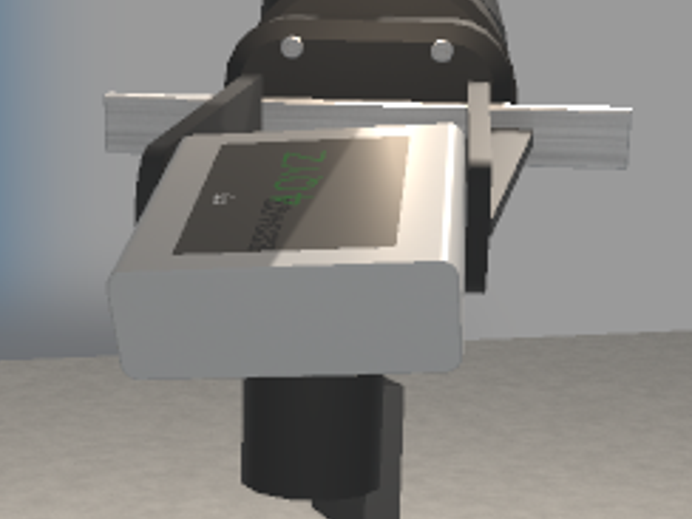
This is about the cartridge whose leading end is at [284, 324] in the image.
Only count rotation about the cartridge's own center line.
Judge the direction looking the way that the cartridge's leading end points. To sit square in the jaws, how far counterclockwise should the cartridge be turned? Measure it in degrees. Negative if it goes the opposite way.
+5
